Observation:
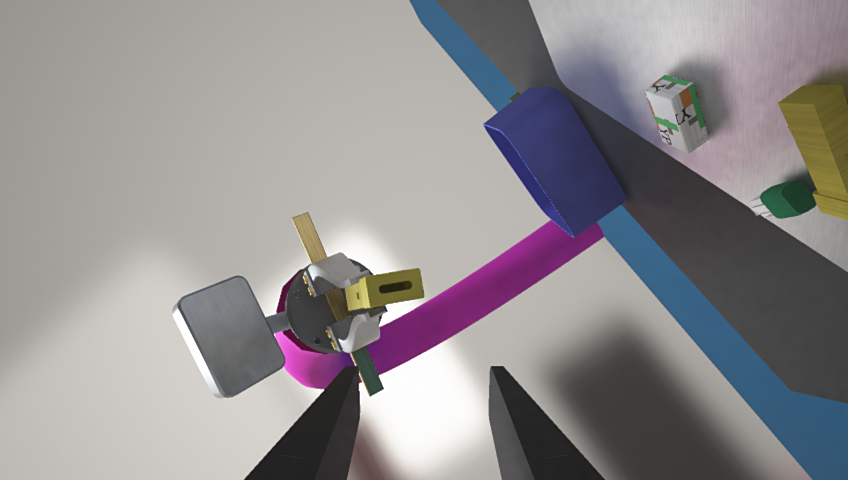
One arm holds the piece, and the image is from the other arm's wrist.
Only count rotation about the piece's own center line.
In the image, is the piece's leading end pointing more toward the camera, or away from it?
toward
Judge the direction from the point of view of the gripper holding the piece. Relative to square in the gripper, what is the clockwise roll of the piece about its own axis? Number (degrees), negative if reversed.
-14
